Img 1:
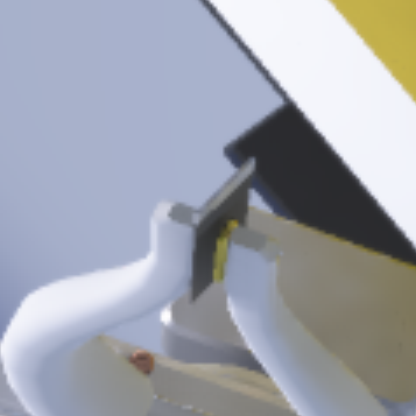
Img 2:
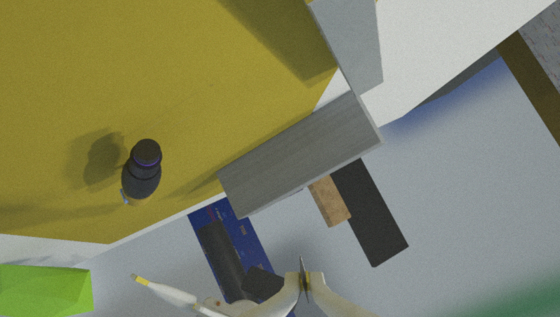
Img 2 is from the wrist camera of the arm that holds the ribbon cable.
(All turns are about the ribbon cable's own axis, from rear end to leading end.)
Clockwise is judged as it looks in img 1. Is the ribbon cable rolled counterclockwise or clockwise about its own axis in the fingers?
Clockwise
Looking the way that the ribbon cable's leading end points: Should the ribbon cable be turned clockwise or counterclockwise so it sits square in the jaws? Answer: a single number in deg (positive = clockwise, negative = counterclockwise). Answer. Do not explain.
16
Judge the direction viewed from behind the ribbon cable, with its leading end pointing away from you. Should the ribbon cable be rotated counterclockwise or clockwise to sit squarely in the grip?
Clockwise
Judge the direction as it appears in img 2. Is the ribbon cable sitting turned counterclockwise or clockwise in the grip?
Counterclockwise
